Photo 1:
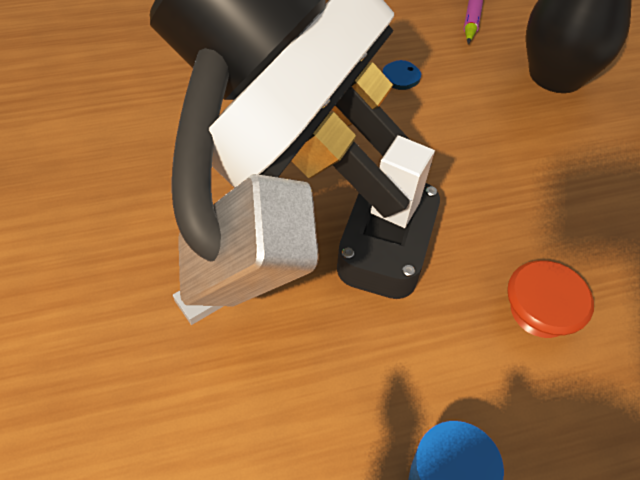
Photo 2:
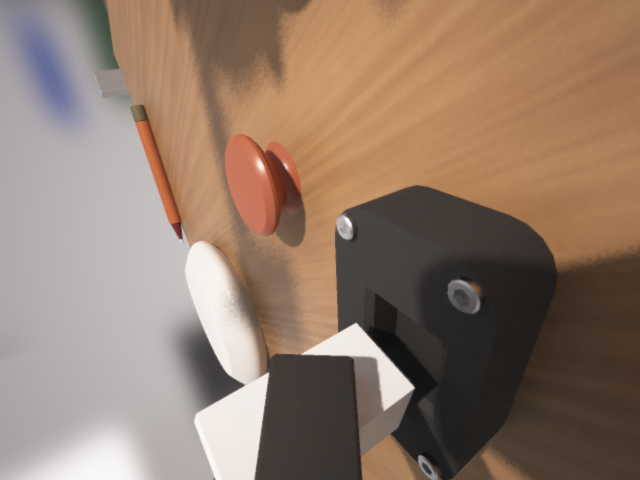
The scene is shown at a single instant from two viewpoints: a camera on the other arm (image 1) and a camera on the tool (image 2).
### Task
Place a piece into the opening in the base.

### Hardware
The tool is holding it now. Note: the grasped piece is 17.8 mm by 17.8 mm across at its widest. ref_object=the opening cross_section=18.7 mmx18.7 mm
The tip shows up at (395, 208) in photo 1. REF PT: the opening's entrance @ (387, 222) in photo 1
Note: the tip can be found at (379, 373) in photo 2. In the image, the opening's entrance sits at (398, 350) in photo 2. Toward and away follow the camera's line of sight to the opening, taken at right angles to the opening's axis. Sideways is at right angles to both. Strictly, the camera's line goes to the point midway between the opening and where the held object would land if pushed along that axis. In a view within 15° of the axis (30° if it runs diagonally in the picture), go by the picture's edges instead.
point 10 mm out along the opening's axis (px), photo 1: (389, 209)
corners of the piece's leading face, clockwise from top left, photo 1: (386, 191), (417, 204), (403, 227), (372, 213)
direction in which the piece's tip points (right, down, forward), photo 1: [-0.06, 0.58, 0.81]
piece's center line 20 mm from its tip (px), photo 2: (303, 425)
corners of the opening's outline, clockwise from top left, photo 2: (369, 294), (439, 346), (428, 409), (367, 353)
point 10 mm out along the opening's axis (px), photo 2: (362, 374)
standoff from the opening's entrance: 0.0033 m
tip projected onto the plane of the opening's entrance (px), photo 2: (390, 366)
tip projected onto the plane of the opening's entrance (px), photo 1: (394, 213)
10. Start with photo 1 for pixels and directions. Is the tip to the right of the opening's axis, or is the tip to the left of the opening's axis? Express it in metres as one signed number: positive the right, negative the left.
0.0024
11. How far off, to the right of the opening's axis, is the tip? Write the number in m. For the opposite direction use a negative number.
0.0024
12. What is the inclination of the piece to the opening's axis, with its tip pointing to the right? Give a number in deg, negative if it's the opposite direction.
-1
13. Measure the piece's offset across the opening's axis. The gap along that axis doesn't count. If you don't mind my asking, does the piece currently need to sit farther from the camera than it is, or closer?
closer
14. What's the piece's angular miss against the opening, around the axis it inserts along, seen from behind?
10 degrees clockwise
